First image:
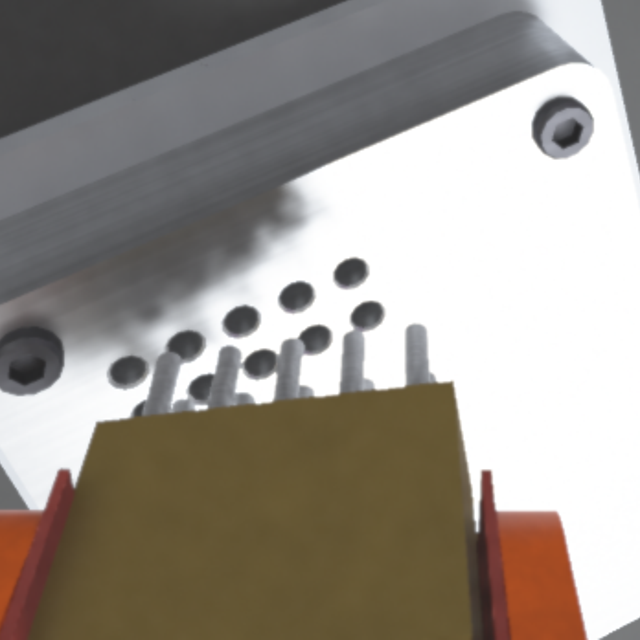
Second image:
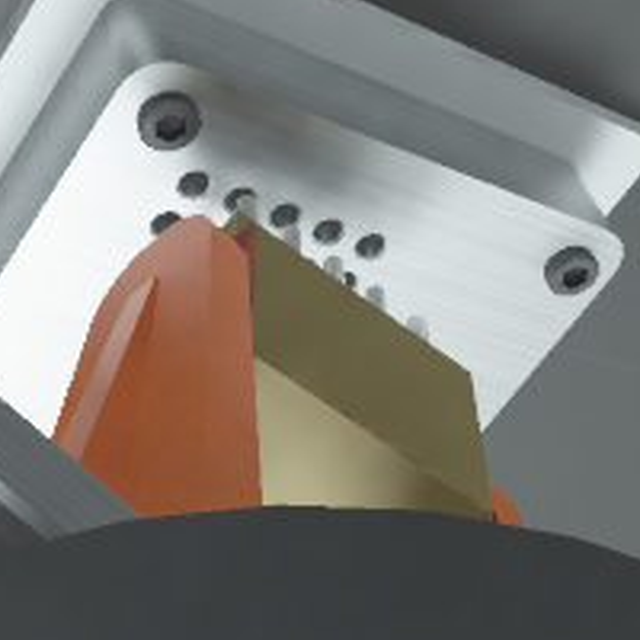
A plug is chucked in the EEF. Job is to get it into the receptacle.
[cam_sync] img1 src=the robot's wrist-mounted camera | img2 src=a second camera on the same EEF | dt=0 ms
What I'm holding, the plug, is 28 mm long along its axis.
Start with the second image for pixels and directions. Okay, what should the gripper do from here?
Tilt the plug's tail end 10° to the right and 14° away from the viewer, pivoting on its leading end. Twist it 7° anticlockwise, as seen from its tail end. Shift the plug 2 mm to the left and 2 mm toward the viewer. Then guide it straight in.
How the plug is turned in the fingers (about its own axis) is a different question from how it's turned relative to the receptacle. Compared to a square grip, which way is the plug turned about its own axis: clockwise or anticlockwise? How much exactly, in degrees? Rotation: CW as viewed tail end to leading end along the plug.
anticlockwise, 9°
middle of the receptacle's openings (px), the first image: (251, 343)
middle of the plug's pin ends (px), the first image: (298, 370)
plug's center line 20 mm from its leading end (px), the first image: (271, 601)
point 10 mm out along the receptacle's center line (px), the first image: (273, 426)
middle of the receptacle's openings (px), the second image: (271, 237)
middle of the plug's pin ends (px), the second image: (316, 283)
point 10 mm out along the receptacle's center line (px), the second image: (296, 307)
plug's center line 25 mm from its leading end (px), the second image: (318, 451)
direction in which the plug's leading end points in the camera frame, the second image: [0.01, -0.40, 0.92]
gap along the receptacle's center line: 6 mm
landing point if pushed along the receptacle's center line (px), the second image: (301, 242)
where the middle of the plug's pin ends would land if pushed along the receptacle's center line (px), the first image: (283, 324)
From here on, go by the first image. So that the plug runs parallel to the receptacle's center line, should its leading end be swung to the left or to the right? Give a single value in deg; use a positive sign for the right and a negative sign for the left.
-17
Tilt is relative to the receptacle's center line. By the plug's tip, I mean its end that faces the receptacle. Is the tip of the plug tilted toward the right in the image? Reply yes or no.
yes
